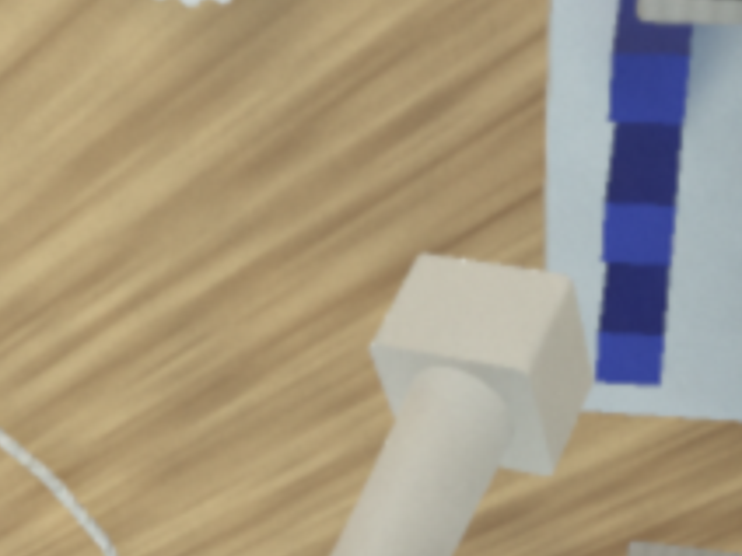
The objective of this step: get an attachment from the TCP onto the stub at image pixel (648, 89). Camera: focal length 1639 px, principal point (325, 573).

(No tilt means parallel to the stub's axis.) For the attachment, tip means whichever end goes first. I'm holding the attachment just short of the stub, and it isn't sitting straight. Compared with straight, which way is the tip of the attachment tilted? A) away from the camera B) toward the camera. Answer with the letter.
B
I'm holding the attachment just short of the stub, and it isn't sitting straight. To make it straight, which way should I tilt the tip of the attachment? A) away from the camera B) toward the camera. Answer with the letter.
A
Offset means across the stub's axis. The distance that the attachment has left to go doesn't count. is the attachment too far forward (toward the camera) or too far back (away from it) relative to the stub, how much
too far back, 6.1 mm
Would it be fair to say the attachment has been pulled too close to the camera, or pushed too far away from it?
pushed
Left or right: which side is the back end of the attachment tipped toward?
Left
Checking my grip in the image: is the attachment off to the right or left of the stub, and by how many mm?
Left, 10.4 mm
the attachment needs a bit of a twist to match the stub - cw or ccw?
cw
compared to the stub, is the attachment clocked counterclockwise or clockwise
counterclockwise
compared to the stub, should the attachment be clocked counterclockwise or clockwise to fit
clockwise
